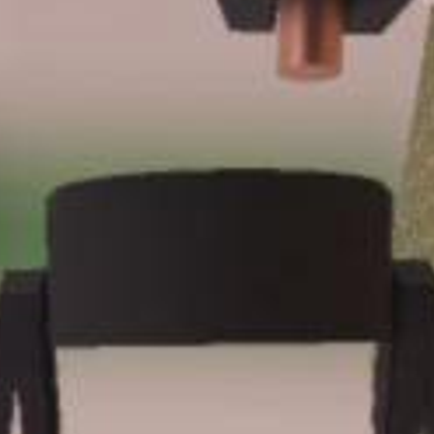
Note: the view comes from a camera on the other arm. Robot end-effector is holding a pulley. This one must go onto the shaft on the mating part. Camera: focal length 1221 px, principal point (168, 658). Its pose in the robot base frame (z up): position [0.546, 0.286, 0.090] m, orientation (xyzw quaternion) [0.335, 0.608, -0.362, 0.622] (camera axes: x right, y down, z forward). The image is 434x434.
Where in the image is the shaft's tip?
(309, 73)
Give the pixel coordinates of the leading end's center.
(217, 191)
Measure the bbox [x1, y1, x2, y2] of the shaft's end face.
[276, 64, 342, 81]
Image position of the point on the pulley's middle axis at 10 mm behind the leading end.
(218, 295)
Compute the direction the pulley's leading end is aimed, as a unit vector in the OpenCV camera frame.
[-0.01, -0.97, -0.25]
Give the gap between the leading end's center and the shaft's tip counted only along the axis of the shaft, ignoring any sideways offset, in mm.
11.6 mm
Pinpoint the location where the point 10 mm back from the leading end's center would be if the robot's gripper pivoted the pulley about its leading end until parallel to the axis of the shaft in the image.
(215, 295)
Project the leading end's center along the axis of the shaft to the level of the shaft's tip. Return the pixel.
(221, 67)
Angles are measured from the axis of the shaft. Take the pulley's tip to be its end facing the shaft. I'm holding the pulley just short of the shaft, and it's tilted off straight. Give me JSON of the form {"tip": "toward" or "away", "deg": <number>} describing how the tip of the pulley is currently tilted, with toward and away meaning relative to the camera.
{"tip": "toward", "deg": 2}
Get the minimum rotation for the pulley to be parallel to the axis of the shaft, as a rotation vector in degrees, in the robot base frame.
[1, -2, 2]
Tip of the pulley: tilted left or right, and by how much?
Left by 2°
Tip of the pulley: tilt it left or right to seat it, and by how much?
Right by 2°
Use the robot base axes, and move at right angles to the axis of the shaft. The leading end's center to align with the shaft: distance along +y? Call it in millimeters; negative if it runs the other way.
-2.0
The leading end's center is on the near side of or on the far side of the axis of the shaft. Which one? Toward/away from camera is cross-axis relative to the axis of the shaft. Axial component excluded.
Near side
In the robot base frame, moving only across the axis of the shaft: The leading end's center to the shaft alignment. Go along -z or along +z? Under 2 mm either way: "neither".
-z
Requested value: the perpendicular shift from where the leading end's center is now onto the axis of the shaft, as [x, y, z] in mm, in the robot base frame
[0.7, -2.0, -8.8]
